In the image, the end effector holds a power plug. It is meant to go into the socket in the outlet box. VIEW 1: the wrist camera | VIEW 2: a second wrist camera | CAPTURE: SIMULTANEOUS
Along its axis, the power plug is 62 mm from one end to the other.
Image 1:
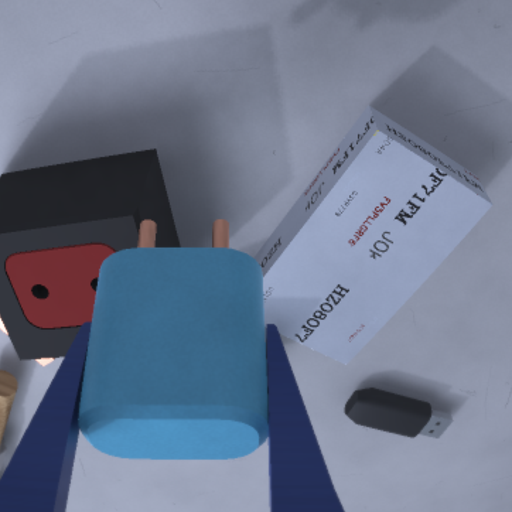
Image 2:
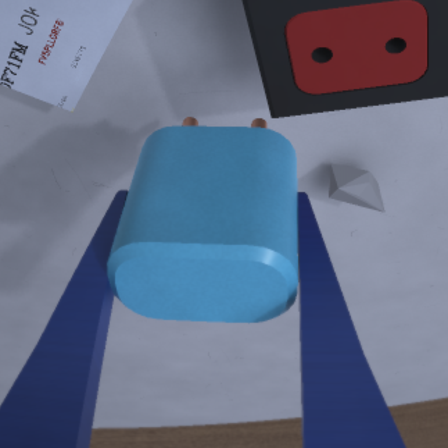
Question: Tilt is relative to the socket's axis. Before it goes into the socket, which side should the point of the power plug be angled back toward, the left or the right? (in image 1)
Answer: It should be angled back toward the right.
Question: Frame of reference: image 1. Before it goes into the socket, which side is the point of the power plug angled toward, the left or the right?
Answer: It's angled toward the left.
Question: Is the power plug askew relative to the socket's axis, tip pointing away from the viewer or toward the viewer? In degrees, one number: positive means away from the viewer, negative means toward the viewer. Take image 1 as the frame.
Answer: -13
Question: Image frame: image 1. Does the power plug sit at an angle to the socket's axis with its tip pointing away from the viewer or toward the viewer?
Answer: Toward
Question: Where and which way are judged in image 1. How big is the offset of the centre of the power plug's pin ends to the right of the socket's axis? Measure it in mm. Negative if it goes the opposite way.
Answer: +25.4
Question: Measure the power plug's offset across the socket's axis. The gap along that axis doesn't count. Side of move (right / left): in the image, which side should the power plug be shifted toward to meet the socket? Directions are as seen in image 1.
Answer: Left
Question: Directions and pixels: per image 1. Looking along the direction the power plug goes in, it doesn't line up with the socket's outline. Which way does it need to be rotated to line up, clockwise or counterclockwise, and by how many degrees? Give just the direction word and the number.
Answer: counterclockwise 10
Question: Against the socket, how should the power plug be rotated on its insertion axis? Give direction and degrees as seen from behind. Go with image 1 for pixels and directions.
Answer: Anticlockwise 10°
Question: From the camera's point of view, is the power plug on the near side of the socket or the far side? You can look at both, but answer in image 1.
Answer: The near side.
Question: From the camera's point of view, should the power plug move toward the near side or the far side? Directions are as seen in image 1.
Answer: Toward the far side.
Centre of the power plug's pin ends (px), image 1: (184, 223)
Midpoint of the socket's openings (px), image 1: (69, 288)
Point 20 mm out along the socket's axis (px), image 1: (53, 333)
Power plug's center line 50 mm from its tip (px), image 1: (175, 391)
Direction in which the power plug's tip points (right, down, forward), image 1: [-0.02, -0.73, 0.69]
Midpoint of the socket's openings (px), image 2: (359, 50)
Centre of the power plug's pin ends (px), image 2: (224, 123)
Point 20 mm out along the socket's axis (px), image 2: (368, 107)
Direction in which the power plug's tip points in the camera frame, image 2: [0.01, -0.53, 0.85]
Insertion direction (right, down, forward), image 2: [-0.02, -0.72, 0.69]
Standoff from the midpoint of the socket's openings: 2.4 mm
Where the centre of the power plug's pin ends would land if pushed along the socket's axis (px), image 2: (225, 116)
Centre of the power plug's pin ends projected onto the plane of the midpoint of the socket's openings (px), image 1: (185, 218)
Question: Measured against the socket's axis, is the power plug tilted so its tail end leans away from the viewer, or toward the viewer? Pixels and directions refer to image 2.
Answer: Toward
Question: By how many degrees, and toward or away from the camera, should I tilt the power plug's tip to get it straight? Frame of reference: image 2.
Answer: 14 degrees, toward the camera.
